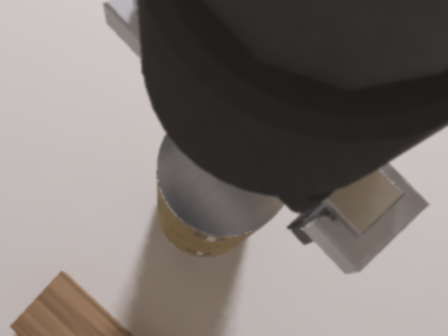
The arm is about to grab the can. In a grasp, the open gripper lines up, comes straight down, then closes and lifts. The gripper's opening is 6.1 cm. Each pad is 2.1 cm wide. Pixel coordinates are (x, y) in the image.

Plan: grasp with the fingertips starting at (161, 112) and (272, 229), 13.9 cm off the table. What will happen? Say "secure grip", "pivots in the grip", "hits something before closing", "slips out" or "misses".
misses
